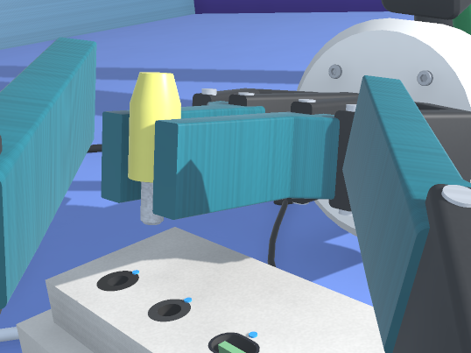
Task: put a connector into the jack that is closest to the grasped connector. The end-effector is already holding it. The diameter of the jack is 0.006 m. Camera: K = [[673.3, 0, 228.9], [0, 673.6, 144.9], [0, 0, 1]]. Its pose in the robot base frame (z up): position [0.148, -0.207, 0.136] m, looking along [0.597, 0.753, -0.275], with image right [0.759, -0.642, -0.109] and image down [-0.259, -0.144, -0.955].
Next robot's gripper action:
Swing the connector's tail end 10 degrees left and 6 degrees toward the camera, pivoting on its tip. Shift the connector 1.0 mm right and 0.9 mm away from the camera. Then push it straight in.
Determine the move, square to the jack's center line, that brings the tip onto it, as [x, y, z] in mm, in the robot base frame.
[1.3, 0.3, 0.0]
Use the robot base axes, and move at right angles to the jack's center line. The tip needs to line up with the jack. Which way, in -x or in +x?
+x
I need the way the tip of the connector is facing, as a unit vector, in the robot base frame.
[-0.20, 0.00, -0.98]
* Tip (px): (152, 223)
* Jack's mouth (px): (169, 310)
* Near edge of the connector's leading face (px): (152, 225)
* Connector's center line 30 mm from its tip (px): (155, 96)
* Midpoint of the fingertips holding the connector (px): (137, 163)
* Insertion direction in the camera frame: [0.11, 0.96, 0.28]
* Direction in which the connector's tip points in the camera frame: [-0.05, 0.99, 0.15]
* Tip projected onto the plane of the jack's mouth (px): (165, 312)
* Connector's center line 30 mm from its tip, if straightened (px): (133, 99)
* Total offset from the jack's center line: 1.3 mm
